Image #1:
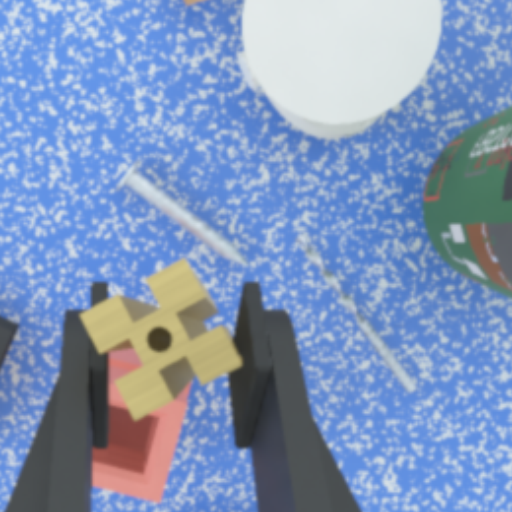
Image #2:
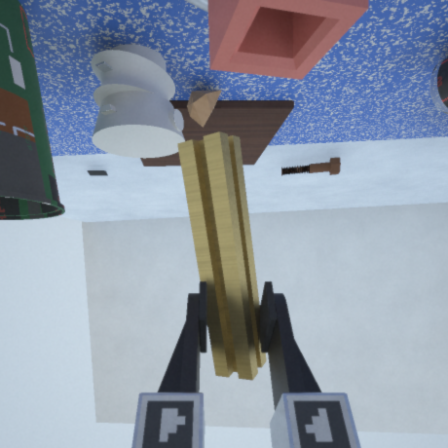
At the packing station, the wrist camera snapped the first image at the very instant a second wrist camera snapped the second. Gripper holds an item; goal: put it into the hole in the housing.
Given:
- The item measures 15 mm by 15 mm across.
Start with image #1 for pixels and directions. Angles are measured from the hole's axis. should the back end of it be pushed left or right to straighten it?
right

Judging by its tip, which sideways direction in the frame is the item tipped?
Right

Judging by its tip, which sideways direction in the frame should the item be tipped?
Left

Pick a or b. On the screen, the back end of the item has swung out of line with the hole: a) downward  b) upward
b

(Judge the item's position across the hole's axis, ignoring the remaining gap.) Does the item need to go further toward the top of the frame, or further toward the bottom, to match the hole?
Further toward the bottom

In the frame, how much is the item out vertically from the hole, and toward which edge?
28.5 mm, toward the top edge

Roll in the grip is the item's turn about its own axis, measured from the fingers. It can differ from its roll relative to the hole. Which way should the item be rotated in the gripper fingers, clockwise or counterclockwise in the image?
Clockwise

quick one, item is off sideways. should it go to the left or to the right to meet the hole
to the left

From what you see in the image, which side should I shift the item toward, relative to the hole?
The left

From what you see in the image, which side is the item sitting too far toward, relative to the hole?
The right
